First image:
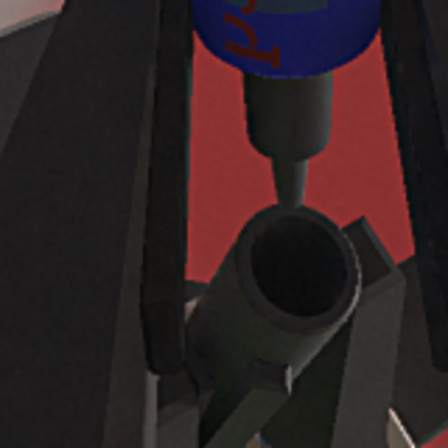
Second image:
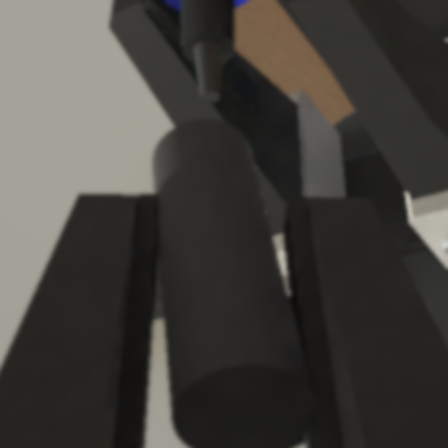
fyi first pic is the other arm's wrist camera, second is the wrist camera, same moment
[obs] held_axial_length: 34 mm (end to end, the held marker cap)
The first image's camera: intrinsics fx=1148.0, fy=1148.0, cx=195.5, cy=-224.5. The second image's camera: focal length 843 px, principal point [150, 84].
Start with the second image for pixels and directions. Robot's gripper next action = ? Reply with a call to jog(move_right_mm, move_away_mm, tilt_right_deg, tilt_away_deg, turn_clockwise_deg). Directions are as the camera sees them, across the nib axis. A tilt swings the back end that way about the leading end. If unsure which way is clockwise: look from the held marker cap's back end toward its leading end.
jog(1.2, 0.7, -5, 24, 0)
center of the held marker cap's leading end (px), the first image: [298, 265]
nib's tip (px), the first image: [290, 198]
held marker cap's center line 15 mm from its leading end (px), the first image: [253, 328]
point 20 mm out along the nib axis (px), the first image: [294, 363]
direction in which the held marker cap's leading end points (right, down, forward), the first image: [0.23, -0.69, -0.69]
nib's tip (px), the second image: [210, 97]
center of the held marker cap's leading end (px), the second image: [201, 159]
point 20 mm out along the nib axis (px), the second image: [214, 252]
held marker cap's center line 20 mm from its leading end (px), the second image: [222, 285]
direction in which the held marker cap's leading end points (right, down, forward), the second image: [-0.04, -0.50, 0.86]
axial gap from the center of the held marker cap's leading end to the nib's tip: 9.1 mm
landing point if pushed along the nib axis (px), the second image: [200, 93]
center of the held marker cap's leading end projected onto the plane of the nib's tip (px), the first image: [297, 187]
